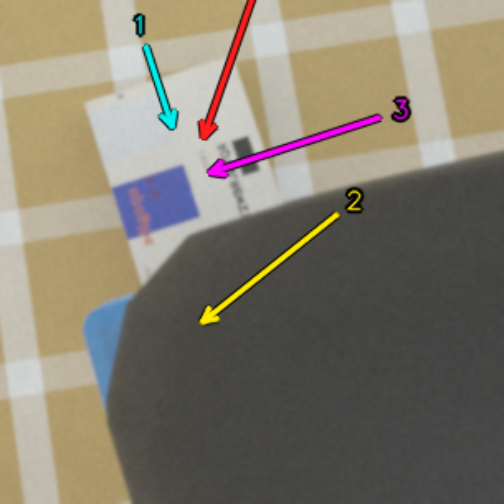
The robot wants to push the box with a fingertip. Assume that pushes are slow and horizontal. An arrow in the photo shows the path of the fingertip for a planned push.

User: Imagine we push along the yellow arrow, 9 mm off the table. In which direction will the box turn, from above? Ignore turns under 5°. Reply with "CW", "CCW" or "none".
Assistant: CW
